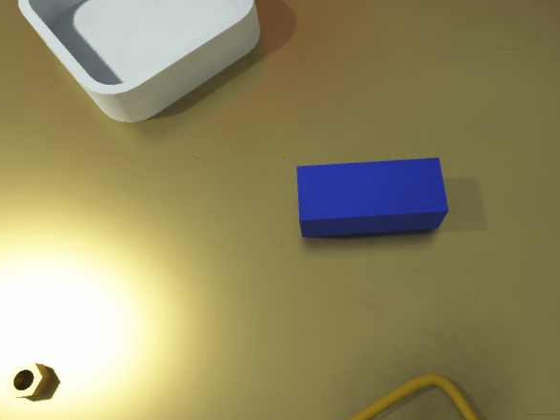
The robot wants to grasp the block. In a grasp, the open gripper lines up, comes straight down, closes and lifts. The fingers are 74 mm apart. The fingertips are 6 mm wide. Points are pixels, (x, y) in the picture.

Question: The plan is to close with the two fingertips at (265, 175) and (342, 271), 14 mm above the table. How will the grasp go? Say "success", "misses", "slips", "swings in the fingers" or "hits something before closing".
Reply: slips
